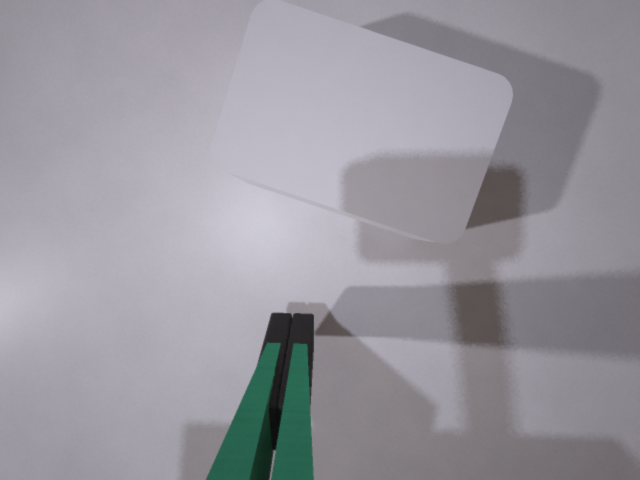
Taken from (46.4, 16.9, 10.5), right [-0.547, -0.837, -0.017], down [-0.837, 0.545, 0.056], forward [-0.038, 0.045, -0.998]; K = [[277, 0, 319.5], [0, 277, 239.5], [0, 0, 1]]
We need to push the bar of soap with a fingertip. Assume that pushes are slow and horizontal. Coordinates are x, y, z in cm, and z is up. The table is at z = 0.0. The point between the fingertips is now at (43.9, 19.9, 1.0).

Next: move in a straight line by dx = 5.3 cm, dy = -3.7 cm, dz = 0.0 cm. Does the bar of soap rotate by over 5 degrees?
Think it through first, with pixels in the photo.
The push goes from (293, 332) to (296, 143).
In the photo, it goes mostly up.
The center of mass is at (355, 136).
The push's line passes left of the center of mass.
Pushing up, left of the center of mass, turns it clockwise.
Answer: Yes.

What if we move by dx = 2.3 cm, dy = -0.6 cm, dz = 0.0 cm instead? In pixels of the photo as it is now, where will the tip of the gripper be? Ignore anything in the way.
(272, 268)

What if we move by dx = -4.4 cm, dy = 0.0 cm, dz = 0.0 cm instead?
(360, 433)

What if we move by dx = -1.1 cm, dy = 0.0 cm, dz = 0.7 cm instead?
(309, 369)

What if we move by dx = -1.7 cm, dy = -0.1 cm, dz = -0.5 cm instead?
(322, 361)

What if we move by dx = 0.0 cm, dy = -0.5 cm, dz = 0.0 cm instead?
(303, 325)
